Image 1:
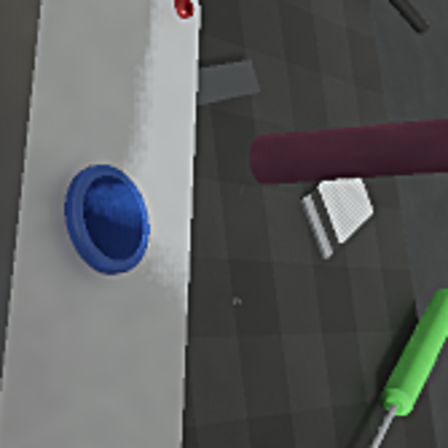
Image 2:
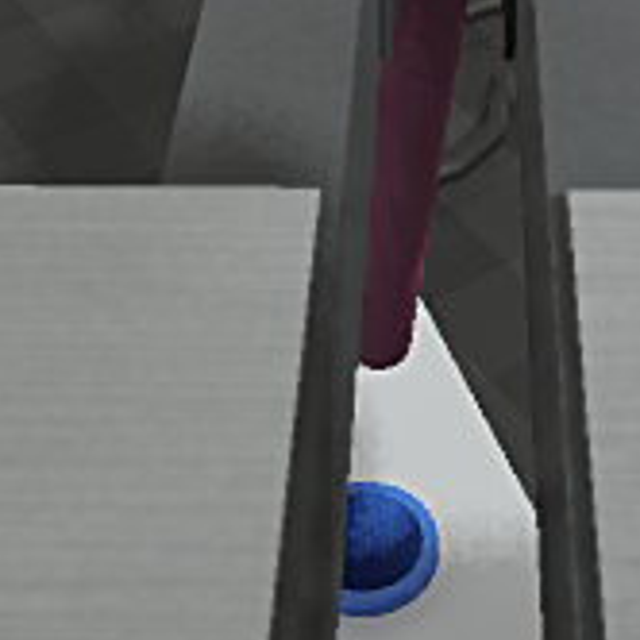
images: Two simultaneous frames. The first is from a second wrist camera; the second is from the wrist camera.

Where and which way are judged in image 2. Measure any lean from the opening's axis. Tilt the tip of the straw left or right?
Right

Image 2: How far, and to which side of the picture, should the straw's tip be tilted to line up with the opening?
5° to the right

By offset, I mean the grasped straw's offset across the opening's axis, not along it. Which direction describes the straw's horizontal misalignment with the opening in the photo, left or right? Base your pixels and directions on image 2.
Right

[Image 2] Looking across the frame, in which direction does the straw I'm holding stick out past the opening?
To the right.

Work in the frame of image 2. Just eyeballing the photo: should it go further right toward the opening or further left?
It should go further left.

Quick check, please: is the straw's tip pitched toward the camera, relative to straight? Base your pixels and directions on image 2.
No

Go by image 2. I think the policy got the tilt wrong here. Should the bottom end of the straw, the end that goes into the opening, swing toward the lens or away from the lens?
toward

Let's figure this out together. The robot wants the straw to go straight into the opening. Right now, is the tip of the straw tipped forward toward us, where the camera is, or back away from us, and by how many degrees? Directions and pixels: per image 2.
Back away from us, 8 degrees.

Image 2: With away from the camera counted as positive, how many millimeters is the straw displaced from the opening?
6 mm

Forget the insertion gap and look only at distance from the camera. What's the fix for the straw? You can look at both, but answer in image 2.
Move it toward the camera.
